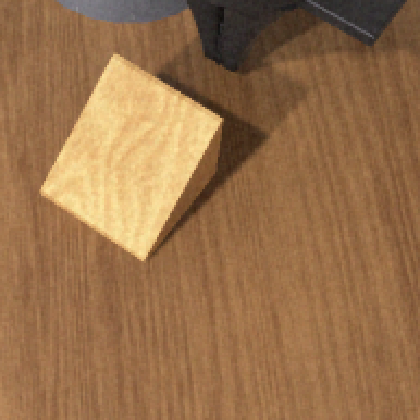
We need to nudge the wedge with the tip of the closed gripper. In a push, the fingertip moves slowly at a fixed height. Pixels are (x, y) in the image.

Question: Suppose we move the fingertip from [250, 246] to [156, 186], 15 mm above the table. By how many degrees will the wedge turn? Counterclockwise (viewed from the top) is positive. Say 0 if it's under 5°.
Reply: -6
